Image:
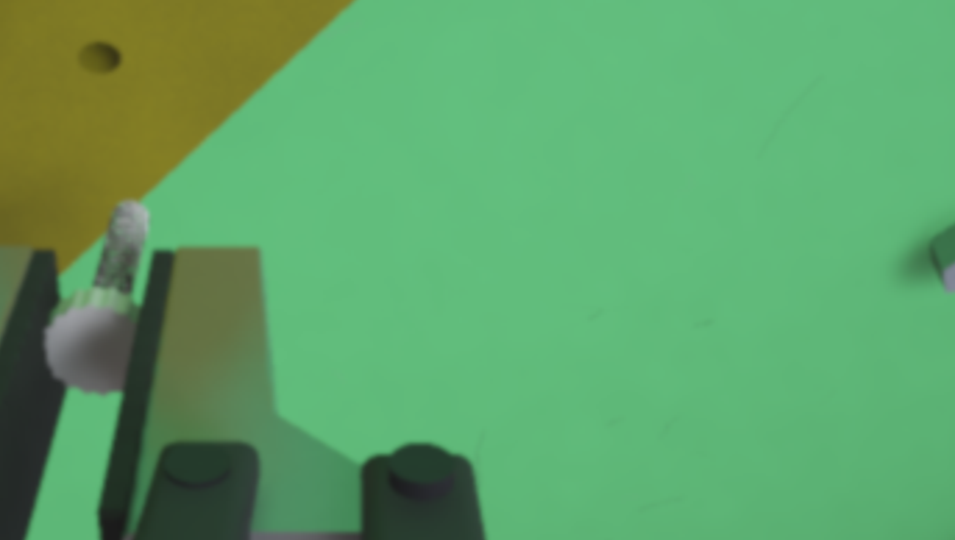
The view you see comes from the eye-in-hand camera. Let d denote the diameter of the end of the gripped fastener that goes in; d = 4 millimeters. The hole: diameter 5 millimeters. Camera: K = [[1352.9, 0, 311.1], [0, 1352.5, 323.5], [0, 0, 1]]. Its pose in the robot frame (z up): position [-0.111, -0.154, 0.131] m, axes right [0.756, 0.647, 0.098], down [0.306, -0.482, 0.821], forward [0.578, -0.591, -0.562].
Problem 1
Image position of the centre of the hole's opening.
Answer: (99, 58)
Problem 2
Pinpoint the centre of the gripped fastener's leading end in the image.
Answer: (130, 217)
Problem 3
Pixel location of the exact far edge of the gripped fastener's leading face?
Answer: (129, 233)
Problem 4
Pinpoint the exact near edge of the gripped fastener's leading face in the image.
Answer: (131, 200)
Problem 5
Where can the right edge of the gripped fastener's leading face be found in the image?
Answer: (149, 218)
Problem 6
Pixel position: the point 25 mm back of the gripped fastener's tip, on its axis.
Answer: (98, 342)
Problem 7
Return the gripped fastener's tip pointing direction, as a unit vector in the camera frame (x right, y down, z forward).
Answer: [0.00, -0.52, 0.86]
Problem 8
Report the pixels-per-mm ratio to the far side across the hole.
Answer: 6.4
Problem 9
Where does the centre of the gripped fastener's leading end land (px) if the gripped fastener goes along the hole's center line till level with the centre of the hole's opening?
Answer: (126, 61)
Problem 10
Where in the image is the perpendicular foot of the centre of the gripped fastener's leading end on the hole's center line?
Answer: (101, 214)
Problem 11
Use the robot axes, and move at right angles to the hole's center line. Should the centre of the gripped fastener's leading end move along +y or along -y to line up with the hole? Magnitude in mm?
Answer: -y, 1.3 mm
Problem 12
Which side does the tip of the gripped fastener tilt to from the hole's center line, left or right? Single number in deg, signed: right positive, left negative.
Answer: 8
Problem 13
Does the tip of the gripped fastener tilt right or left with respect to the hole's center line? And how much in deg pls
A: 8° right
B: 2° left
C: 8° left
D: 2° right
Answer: A
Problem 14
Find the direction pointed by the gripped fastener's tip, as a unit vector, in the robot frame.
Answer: [0.34, -0.26, -0.91]
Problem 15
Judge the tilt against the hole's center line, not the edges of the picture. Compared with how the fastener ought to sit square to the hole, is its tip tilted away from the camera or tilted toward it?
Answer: Away from the camera
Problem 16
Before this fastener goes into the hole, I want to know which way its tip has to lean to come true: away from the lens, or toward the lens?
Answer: Toward the lens
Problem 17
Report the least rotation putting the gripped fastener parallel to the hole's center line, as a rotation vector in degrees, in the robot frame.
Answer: [15, 20, 0]
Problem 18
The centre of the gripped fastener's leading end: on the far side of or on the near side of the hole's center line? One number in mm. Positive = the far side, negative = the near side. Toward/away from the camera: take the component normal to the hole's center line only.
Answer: 0.5
